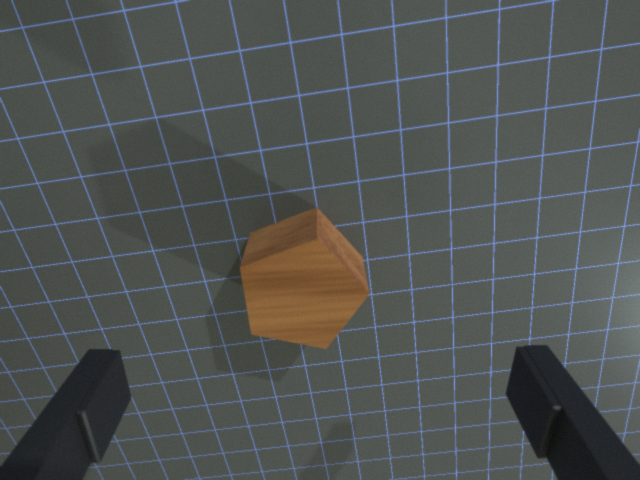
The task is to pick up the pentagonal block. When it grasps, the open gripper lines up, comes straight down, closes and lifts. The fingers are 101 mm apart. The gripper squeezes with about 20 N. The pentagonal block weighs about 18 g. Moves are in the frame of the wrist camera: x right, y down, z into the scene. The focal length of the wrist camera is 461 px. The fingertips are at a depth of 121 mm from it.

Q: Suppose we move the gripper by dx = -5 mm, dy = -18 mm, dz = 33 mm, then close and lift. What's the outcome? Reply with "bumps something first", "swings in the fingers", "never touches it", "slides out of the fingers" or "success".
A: success

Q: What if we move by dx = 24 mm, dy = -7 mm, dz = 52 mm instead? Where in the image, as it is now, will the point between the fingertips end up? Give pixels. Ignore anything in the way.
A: (383, 313)

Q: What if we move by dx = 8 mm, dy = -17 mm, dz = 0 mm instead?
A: (349, 305)

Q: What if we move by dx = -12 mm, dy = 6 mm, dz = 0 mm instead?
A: (274, 394)
